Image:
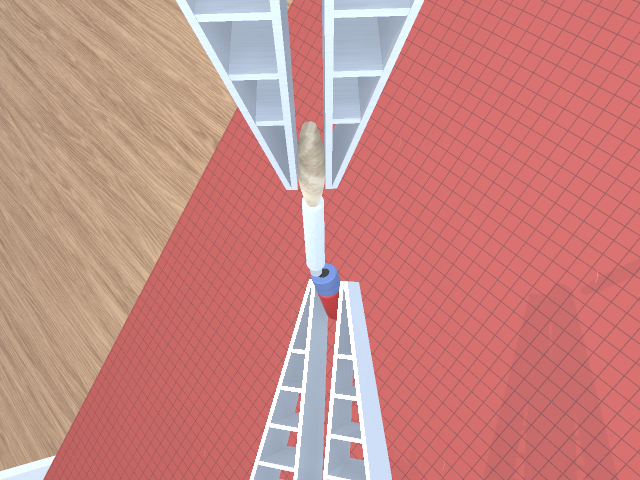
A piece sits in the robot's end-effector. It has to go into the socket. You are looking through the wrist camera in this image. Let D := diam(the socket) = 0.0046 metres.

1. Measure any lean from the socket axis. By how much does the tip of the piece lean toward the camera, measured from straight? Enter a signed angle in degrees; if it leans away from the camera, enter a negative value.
-20°
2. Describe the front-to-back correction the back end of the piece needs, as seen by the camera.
Leaning away from the camera
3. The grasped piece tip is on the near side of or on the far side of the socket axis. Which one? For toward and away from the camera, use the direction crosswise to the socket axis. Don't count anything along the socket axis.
Near side
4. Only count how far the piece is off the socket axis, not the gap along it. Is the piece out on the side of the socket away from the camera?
No
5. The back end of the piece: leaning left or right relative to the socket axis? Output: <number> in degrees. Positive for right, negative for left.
9
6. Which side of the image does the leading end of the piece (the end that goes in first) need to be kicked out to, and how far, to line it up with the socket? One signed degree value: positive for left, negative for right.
-9°
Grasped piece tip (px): (316, 271)
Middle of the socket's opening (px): (323, 272)
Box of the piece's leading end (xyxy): [310, 266, 322, 276]
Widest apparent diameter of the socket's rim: 12 px
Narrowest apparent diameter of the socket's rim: 9 px
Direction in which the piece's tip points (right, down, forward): [0.01, 0.48, 0.88]
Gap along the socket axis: 11 mm
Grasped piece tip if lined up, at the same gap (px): (315, 253)
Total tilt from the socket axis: 22°
